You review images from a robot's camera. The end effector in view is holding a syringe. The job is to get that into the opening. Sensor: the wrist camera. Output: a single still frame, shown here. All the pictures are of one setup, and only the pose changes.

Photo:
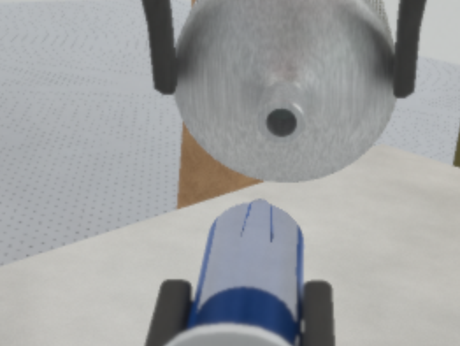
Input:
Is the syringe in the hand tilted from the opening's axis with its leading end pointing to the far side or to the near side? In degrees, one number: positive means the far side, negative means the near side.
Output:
0.0

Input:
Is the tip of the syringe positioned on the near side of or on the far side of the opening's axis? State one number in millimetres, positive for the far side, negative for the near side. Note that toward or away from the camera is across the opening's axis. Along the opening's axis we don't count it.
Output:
7

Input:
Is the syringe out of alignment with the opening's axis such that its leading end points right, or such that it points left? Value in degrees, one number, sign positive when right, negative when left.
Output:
0.0

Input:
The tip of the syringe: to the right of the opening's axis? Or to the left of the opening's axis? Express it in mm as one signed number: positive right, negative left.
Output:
-2
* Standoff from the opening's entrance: 28 mm

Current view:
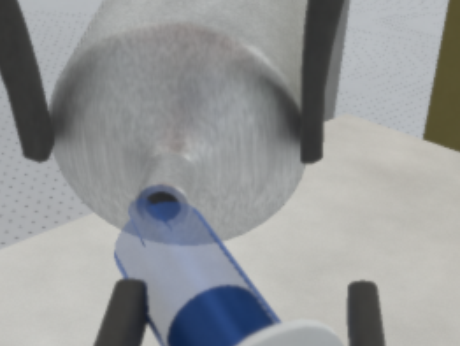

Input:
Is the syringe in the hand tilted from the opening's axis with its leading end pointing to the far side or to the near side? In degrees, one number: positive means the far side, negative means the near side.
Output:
10.2

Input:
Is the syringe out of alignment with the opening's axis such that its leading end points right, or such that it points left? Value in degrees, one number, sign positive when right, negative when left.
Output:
-25.8

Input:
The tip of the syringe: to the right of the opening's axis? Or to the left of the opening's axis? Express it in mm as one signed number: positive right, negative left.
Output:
-4
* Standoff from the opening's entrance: 1 mm

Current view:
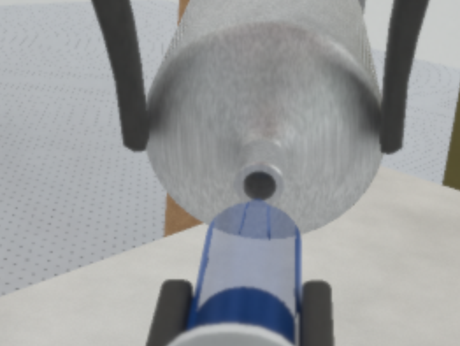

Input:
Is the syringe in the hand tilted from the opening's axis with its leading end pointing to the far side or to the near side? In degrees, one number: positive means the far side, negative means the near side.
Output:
0.0

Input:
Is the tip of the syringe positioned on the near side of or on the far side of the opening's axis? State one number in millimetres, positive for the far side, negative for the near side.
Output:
0

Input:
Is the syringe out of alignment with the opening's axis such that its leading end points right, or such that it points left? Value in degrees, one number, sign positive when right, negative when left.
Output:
0.0

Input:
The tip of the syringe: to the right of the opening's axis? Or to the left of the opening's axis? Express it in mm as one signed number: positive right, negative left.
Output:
0
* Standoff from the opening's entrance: 10 mm

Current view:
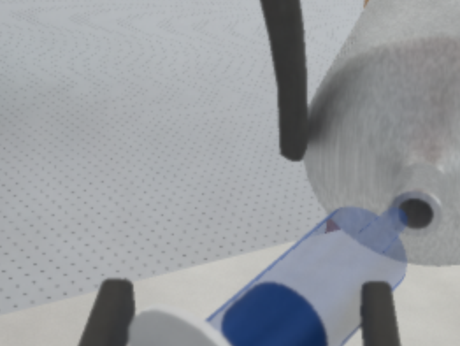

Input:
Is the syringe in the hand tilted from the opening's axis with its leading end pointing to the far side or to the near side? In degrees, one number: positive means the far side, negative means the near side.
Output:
-4.2

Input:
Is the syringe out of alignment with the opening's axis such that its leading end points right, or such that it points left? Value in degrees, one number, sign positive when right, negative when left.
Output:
19.5

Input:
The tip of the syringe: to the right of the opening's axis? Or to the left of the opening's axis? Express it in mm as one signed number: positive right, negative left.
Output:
-3
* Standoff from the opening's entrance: 3 mm
